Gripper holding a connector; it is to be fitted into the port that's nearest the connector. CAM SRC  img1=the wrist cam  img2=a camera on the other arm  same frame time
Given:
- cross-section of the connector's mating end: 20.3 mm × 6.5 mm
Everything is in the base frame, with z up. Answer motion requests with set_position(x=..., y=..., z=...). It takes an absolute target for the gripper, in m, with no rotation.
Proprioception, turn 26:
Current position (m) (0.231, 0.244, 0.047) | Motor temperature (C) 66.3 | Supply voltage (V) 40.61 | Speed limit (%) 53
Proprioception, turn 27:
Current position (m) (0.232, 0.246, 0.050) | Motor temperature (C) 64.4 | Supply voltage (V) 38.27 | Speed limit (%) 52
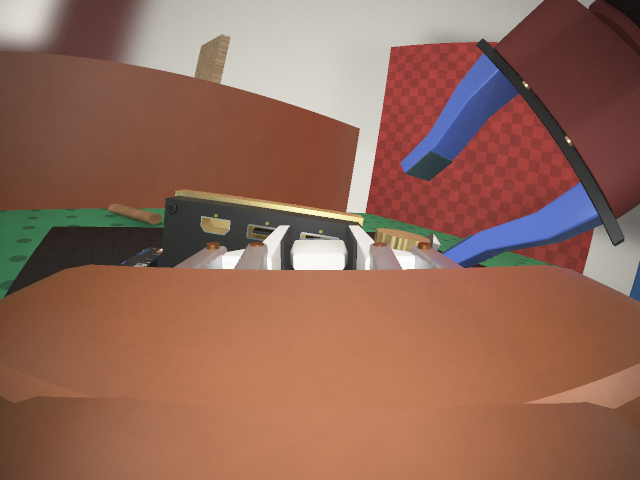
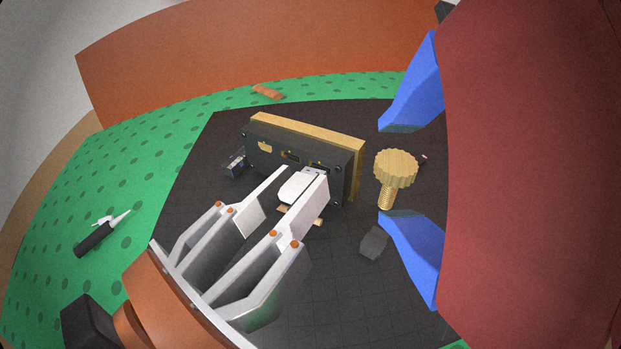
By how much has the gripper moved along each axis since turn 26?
(0.001, 0.002, 0.003)
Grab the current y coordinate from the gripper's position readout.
0.246
